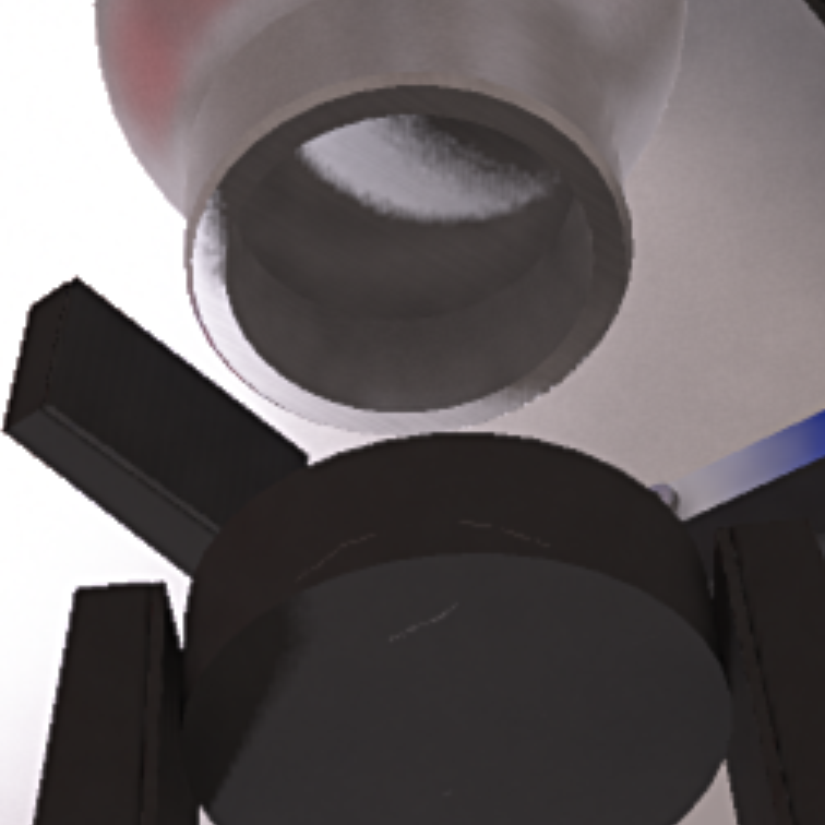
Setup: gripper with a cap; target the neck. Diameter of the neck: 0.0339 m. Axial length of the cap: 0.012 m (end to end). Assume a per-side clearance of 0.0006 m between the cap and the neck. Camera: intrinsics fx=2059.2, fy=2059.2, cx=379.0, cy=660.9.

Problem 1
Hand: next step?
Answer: Shift the cap 1 mm left and 14 mm closer to the camera. Then slide it straight on.

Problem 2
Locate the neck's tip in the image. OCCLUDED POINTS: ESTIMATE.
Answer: x=409, y=274

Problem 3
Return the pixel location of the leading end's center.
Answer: x=446, y=624

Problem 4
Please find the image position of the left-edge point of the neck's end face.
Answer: x=194, y=292

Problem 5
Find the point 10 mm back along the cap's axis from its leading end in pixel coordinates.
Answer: x=454, y=729

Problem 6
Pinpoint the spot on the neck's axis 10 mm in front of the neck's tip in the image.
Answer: x=416, y=360

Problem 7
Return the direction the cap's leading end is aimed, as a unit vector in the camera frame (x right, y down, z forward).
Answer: [-0.04, -0.75, 0.66]

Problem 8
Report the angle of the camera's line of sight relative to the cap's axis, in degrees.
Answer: 47

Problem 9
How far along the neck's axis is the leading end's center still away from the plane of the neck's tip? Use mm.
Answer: 23 mm

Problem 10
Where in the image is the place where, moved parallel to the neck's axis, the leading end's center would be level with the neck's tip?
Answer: x=428, y=414

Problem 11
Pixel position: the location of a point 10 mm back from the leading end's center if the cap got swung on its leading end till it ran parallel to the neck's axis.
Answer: x=454, y=729
